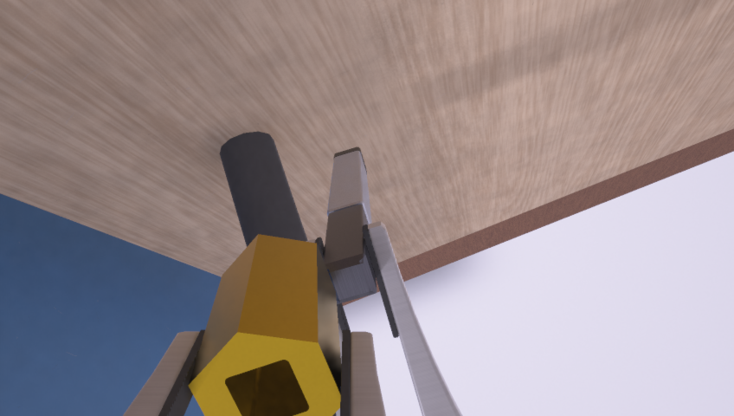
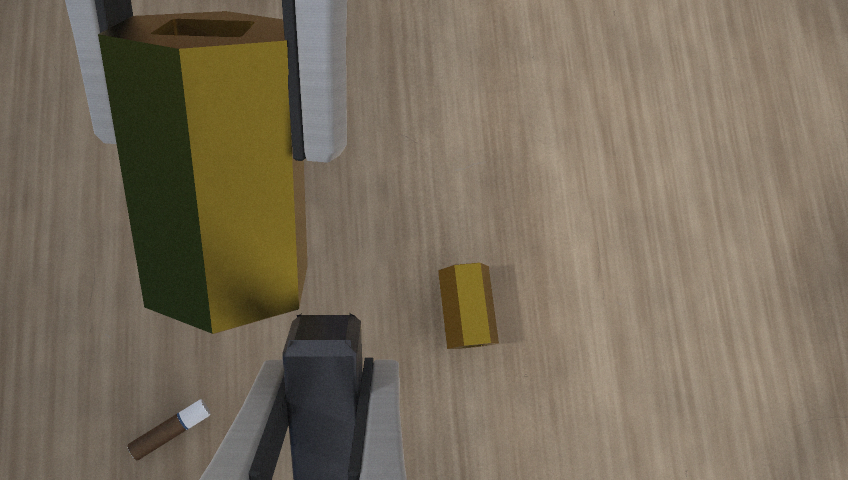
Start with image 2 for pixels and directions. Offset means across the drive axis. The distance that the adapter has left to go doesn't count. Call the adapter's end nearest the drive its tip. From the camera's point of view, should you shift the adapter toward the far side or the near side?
The near side
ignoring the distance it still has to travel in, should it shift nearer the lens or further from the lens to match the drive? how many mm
nearer the lens, 10.7 mm
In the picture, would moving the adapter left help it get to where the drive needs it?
No
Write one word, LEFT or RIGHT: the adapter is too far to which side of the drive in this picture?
LEFT
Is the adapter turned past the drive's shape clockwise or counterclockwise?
counterclockwise
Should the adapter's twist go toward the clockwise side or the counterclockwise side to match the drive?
clockwise
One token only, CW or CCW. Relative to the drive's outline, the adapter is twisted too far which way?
CCW
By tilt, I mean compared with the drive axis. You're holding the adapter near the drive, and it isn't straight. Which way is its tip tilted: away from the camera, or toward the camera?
away
